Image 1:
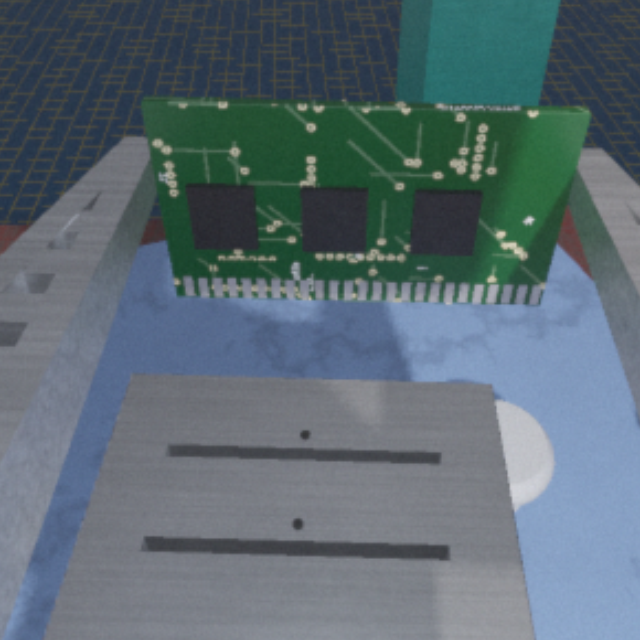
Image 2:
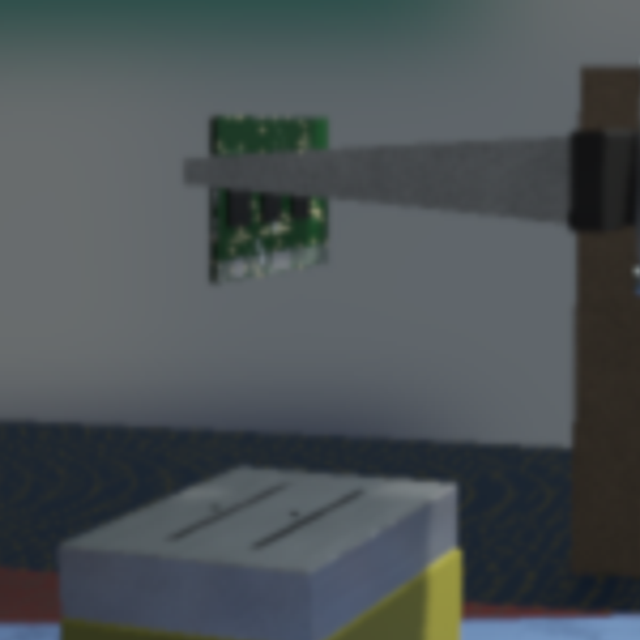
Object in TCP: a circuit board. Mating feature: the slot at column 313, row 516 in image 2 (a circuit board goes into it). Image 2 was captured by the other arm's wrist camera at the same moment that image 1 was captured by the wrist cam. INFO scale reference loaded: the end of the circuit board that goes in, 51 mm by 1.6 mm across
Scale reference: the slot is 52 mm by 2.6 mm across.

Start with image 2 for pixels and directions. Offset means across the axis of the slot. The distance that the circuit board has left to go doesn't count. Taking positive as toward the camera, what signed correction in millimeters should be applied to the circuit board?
+14 mm
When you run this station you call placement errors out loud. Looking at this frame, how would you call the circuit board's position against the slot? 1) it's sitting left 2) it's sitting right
1
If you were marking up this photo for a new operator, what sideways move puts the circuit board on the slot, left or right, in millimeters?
Right, 8 mm
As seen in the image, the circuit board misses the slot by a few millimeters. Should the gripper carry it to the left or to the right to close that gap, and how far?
To the right, 8 mm
